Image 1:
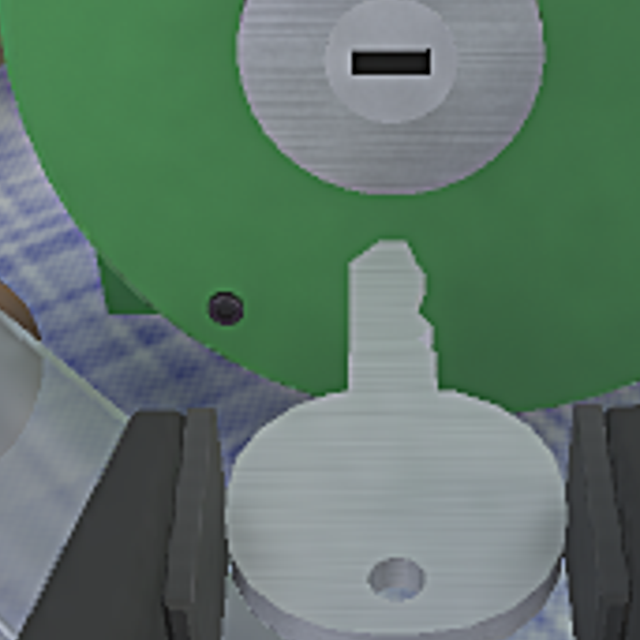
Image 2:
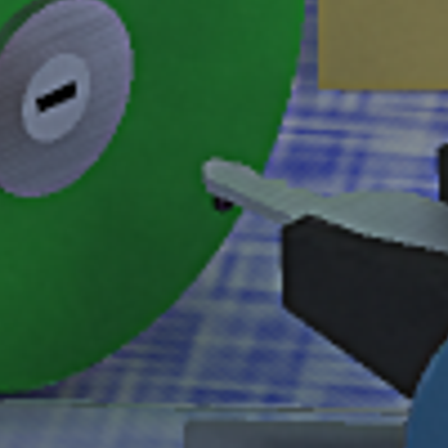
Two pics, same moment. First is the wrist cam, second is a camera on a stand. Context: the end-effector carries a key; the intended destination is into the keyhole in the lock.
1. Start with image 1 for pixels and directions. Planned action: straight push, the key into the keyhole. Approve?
Yes. It's lined up and straight, so slide it straight in.
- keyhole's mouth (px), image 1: (391, 61)
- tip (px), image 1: (393, 251)
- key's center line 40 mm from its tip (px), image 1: (397, 600)
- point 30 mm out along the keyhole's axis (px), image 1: (393, 247)
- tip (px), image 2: (209, 167)
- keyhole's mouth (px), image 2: (56, 97)
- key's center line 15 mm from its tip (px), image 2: (288, 203)
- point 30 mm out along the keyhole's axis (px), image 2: (207, 166)
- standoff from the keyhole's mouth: 3.04 cm
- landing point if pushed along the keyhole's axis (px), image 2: (56, 97)
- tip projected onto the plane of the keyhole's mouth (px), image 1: (390, 62)
